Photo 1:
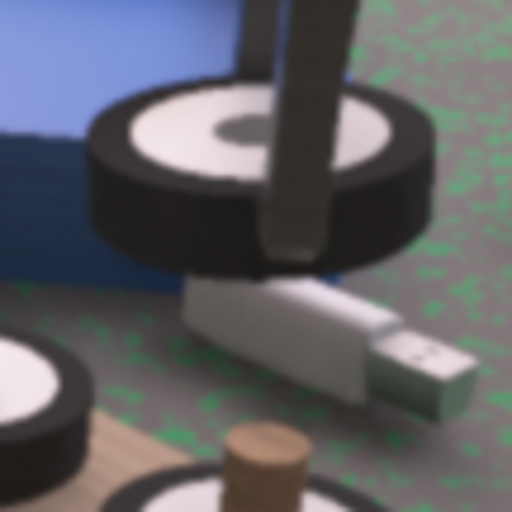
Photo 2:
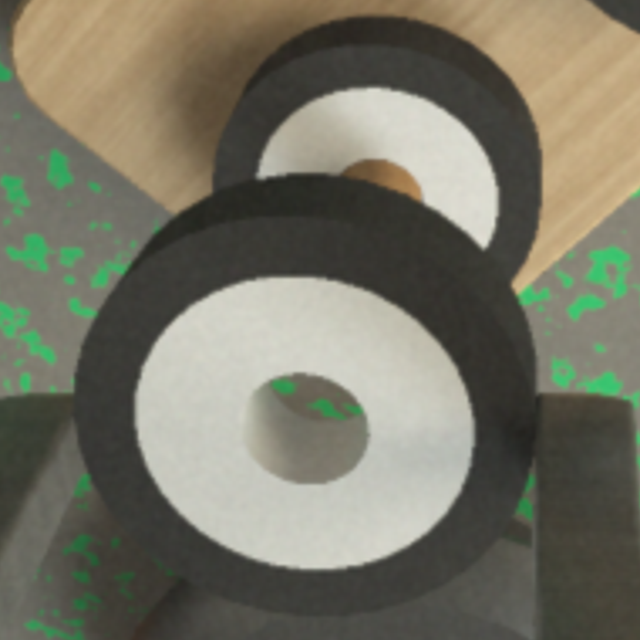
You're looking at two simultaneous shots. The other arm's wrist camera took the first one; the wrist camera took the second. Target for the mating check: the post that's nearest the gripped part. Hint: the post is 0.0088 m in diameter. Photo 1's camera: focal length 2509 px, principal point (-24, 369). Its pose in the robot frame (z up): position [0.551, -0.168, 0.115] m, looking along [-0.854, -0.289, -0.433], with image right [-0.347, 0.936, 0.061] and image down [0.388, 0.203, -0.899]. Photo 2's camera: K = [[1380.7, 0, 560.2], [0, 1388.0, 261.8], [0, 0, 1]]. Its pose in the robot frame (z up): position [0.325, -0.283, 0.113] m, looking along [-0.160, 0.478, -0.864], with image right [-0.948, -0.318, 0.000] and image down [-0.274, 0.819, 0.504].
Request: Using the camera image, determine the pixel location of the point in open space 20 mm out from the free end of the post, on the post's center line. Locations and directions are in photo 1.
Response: (290, 266)
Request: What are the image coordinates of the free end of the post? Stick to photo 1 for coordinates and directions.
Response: (268, 443)
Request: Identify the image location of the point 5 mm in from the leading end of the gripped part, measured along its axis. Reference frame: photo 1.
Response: (259, 170)
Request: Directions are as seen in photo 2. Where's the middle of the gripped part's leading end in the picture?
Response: (324, 370)
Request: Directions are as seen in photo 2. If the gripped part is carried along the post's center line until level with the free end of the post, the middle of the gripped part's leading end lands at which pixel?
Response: (363, 220)
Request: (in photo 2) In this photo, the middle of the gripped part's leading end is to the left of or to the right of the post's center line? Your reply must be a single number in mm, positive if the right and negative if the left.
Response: -0.9
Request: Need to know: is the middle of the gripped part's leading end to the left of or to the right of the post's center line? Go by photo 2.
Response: left
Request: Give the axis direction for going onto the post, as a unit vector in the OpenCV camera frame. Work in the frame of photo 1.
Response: [-0.06, 0.90, 0.43]
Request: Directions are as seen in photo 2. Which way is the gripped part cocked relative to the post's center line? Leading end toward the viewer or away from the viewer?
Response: away
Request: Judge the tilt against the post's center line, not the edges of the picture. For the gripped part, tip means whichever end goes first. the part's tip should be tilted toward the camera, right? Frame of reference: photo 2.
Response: yes
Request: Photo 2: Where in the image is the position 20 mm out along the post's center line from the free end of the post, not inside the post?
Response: (335, 372)
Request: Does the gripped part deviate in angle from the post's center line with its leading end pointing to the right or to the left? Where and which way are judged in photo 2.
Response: right
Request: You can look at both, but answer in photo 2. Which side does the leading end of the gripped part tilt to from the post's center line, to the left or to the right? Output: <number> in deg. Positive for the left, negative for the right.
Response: -1.9
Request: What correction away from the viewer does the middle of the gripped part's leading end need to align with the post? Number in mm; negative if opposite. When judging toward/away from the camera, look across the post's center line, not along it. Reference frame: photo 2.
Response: 3.6
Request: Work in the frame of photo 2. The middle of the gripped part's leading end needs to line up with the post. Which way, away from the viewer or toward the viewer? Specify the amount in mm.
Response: 3.6 mm away
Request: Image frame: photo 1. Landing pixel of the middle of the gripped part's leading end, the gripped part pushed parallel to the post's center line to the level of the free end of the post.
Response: (232, 439)
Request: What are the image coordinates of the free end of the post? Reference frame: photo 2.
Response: (364, 253)
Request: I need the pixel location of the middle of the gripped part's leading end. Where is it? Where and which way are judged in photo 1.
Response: (259, 217)
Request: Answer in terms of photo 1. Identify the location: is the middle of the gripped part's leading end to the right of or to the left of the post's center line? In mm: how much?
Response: 3.7 mm left
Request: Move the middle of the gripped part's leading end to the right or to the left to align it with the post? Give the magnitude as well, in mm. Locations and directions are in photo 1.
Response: 3.7 mm right
